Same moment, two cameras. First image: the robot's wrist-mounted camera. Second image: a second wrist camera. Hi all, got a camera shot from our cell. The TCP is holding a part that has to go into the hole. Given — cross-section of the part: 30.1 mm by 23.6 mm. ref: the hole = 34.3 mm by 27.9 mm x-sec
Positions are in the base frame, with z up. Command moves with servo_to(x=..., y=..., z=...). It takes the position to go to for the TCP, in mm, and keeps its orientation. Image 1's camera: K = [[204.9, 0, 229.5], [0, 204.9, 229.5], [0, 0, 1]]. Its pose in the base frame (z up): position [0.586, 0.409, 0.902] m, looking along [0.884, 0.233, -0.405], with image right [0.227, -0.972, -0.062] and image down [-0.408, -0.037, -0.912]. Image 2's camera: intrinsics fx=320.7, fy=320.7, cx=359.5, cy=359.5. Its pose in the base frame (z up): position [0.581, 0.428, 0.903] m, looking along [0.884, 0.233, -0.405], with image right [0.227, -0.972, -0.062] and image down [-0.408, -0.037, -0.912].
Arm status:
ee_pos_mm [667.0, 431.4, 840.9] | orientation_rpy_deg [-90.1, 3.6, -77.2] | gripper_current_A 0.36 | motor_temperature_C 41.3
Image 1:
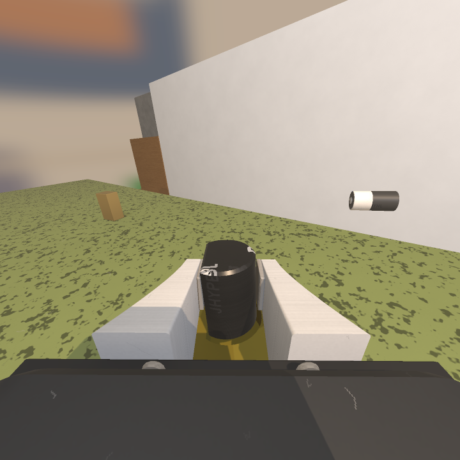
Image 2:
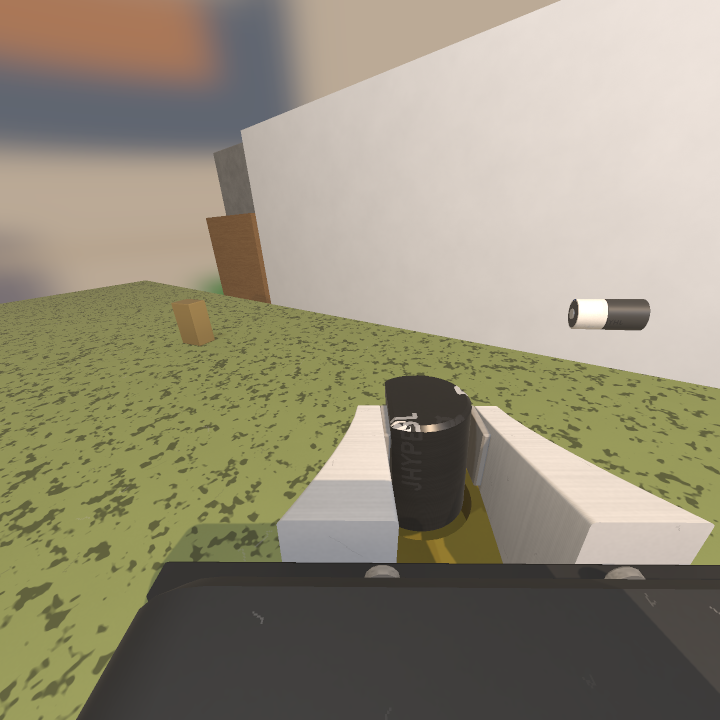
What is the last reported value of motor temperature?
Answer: 41.3 C
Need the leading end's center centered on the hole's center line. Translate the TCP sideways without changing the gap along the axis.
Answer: servo_to(x=667.4, y=430.9, z=840.9)
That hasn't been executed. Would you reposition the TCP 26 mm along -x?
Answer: servo_to(x=641.0, y=431.4, z=840.9)
